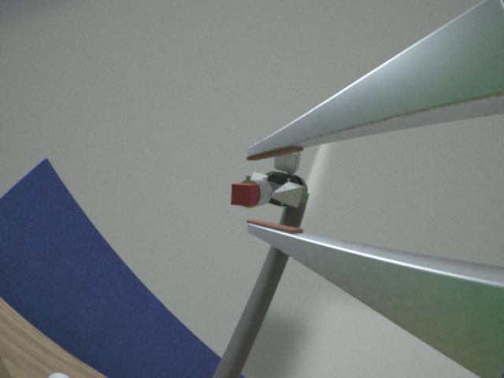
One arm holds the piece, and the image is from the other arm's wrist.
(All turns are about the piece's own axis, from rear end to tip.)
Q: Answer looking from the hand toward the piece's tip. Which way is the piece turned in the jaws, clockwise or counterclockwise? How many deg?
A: Clockwise, 12 deg

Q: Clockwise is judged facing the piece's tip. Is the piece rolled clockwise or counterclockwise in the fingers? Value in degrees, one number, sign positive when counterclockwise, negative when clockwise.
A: 12

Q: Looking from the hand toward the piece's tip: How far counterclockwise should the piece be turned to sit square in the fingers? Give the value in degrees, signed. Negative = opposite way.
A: 12

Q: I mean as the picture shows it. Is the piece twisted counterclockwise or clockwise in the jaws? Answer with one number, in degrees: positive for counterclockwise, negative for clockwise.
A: 12

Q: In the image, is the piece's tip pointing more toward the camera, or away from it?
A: Toward
